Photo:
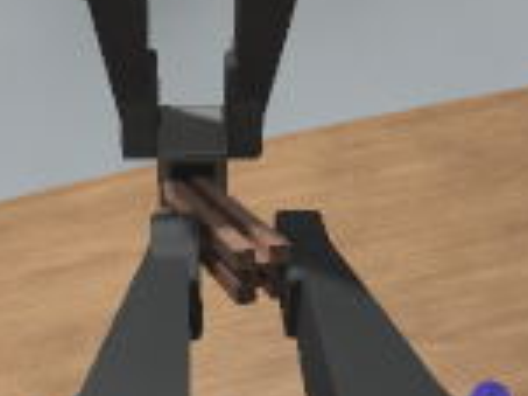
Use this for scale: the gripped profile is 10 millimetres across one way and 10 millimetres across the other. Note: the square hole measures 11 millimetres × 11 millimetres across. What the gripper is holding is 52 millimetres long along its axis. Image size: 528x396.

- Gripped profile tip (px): (185, 199)
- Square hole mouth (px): (192, 182)
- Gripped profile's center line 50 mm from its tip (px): (260, 271)
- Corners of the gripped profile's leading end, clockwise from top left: (163, 181), (205, 176), (207, 217), (166, 223)
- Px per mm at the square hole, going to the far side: 3.5
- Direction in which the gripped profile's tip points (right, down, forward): [-0.26, -0.34, 0.90]
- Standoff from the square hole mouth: 7 mm
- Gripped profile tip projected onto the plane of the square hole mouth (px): (185, 182)
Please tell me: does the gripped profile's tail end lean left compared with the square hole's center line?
No
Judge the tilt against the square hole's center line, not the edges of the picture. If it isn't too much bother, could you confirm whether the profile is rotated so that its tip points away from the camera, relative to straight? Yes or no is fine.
Yes
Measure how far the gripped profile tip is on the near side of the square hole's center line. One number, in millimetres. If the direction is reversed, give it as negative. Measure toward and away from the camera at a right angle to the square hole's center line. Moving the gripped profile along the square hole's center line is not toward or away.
0
